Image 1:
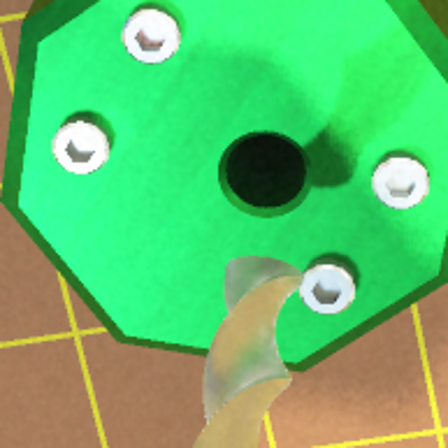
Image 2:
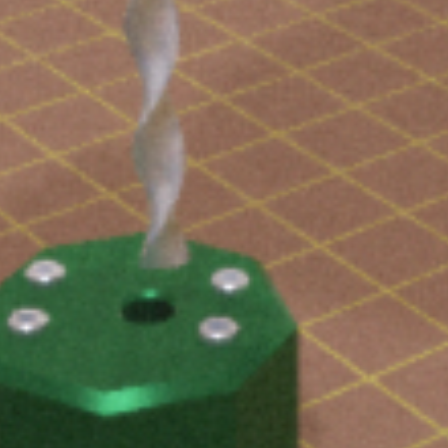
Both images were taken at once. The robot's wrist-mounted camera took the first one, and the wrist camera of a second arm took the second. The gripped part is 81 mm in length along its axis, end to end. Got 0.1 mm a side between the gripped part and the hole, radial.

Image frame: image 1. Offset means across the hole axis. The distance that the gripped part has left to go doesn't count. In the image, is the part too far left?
No

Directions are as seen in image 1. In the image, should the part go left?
Yes

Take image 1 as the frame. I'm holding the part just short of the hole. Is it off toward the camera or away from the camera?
It's off away from the camera.
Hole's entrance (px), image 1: (265, 174)
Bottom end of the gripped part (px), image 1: (265, 273)
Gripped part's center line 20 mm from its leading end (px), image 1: (242, 409)
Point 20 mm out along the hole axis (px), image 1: (244, 293)
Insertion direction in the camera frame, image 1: [0.04, -0.33, 0.94]
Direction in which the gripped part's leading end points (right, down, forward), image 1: [0.04, -0.33, 0.94]
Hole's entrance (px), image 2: (148, 307)
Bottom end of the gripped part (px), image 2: (164, 262)
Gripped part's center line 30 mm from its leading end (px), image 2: (150, 21)
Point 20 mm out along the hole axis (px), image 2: (140, 157)
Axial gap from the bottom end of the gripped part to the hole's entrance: 8.3 mm
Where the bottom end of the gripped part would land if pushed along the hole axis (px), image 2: (167, 324)
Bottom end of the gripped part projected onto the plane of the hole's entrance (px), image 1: (273, 225)
